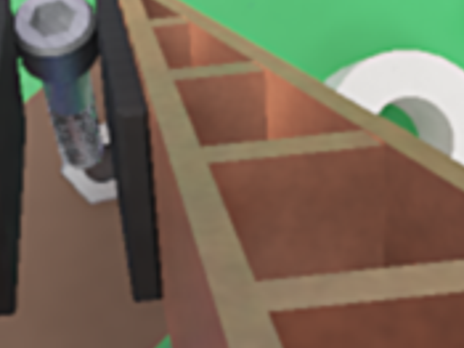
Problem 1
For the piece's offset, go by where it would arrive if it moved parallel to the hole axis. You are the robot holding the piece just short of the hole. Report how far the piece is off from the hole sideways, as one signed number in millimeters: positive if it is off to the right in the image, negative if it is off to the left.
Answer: -3 mm

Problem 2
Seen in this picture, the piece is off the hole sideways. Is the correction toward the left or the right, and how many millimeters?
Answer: Toward the right, 3 mm

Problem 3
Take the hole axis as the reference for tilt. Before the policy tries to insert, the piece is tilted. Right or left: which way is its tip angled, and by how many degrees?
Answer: Right, 7 degrees

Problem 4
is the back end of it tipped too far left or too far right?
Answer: left

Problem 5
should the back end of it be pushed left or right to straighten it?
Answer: right

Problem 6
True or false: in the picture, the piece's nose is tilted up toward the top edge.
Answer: False

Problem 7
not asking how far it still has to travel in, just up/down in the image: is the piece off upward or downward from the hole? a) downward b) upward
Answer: b
